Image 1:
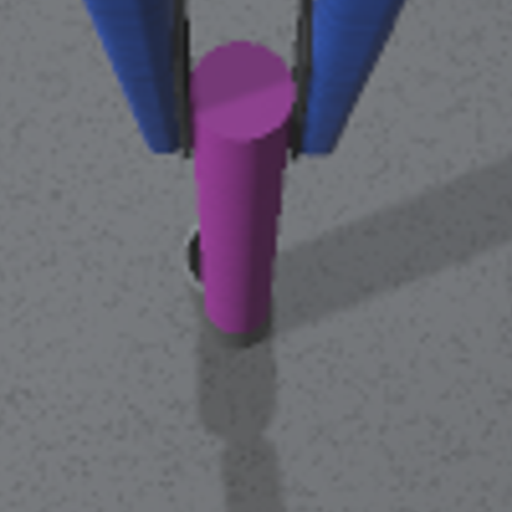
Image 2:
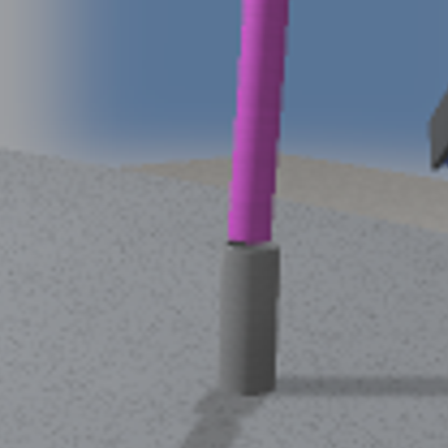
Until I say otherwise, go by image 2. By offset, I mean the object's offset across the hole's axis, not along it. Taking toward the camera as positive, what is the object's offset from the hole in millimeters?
9.5 mm
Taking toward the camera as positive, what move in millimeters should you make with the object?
-9.5 mm
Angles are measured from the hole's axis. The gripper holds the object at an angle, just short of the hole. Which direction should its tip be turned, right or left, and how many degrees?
Right, 3 degrees
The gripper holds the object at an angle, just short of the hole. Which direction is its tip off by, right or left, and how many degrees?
Left, 3 degrees
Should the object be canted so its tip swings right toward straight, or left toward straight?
Right
